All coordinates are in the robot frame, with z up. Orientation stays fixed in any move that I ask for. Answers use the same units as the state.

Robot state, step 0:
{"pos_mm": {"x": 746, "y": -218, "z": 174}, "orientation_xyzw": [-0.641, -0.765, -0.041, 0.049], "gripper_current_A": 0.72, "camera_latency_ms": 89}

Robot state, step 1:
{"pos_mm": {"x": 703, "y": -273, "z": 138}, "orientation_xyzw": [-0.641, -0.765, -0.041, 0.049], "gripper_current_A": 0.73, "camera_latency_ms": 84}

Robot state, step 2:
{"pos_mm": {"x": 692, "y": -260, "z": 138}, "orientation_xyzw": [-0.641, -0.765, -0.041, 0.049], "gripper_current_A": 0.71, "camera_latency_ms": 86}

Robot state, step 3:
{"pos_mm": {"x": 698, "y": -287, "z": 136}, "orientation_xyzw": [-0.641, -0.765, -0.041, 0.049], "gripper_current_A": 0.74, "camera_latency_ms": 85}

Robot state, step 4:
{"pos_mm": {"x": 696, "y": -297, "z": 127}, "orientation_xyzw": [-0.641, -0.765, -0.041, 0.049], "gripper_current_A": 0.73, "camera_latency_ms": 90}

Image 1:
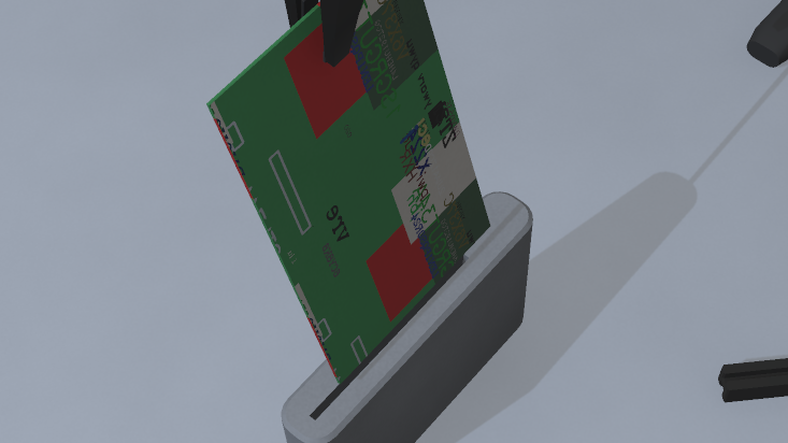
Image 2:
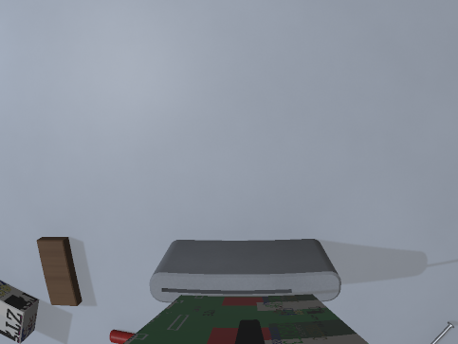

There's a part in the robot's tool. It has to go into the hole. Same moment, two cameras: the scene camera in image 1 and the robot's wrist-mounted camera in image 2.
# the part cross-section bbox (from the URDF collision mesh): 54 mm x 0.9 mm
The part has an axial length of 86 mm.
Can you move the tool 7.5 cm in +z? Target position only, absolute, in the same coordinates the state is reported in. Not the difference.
{"x": 696, "y": -297, "z": 202}
